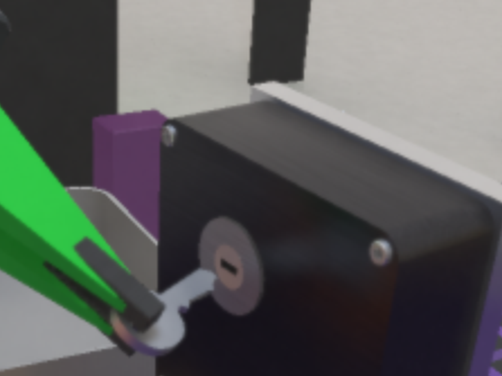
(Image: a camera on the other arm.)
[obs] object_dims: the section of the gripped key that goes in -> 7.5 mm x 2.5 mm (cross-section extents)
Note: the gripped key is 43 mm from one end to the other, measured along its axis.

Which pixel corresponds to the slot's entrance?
[228, 267]

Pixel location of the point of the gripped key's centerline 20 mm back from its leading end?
[174, 303]

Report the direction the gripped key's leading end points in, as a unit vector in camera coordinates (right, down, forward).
[0.48, -0.45, 0.75]

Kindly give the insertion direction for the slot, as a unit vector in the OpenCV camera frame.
[0.77, -0.31, 0.56]

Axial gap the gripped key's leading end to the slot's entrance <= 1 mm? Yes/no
no

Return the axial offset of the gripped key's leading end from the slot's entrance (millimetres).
8.2

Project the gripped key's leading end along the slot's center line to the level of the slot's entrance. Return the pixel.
[234, 270]

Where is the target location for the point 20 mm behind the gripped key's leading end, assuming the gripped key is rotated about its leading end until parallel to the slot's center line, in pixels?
[155, 294]

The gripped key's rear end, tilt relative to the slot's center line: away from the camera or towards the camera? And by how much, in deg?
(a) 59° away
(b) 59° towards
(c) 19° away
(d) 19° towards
d

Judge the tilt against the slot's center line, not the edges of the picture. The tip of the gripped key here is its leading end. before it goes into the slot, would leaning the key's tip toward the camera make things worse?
no

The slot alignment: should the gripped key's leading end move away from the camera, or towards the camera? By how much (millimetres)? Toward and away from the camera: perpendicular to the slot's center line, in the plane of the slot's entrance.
2.1 mm away

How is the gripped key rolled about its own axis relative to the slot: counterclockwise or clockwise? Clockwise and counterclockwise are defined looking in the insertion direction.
clockwise

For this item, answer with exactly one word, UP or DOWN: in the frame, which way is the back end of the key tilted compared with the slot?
DOWN

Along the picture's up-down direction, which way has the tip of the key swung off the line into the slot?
Upward
